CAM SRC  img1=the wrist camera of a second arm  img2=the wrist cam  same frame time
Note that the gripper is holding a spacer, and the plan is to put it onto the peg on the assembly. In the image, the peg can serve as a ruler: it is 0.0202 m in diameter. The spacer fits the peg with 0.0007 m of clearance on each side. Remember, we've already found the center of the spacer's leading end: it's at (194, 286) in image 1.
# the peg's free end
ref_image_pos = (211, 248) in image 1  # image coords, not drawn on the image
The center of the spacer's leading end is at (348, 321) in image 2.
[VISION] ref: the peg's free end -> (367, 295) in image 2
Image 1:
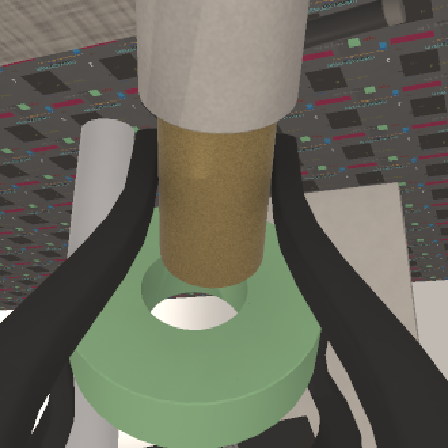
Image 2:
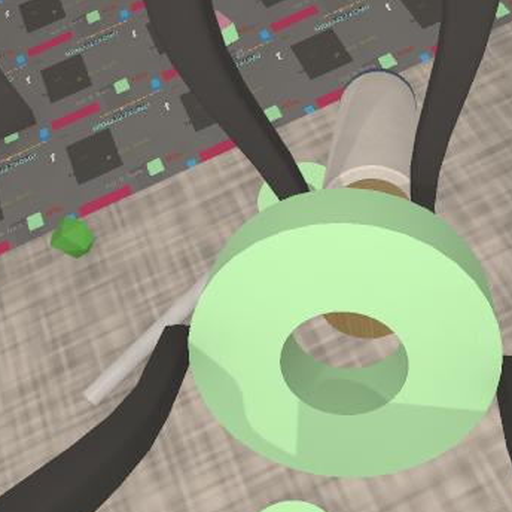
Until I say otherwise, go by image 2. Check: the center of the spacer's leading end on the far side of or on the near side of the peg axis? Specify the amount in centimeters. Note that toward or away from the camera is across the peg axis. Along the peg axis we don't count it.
Near side, 0.01 cm
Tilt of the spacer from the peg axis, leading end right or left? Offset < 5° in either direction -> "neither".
neither
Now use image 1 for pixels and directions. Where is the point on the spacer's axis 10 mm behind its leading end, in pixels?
(193, 319)
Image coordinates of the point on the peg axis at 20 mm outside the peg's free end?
(208, 317)
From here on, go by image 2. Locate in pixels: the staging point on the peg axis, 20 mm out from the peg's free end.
(364, 356)
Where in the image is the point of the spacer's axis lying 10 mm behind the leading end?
(345, 353)
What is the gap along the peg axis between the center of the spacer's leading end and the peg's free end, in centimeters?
0.98 cm
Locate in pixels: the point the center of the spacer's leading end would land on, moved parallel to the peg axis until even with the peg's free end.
(350, 294)
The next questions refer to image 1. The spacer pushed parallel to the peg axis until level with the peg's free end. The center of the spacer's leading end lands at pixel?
(195, 251)
